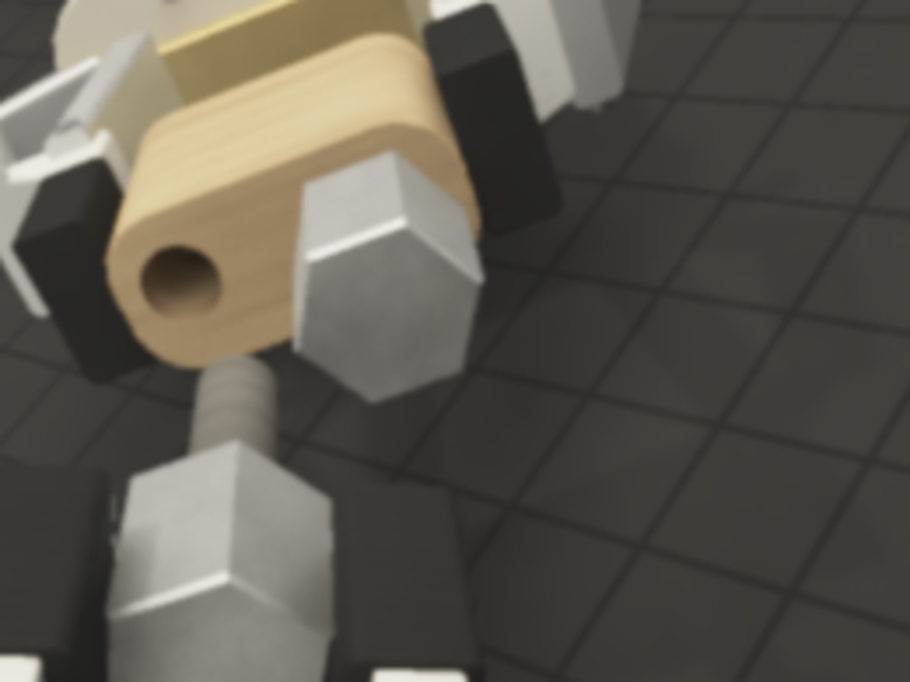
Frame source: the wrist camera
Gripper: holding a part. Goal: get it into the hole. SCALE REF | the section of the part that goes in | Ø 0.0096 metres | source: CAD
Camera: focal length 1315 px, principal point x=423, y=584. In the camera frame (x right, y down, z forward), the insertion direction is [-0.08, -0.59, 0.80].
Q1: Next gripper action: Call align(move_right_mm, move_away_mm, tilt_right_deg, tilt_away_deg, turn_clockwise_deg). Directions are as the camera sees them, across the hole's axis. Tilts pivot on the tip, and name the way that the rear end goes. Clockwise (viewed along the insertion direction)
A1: align(-8.7, -1.8, 0, 0, 0)

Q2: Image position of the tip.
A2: x=238, y=392

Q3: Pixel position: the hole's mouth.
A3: x=181, y=284

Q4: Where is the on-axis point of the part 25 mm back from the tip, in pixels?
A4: x=229, y=506

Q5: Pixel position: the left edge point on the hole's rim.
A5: x=139, y=277

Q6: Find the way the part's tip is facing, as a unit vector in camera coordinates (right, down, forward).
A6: [-0.08, -0.59, 0.80]

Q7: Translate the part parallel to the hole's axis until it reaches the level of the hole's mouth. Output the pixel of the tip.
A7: x=245, y=307
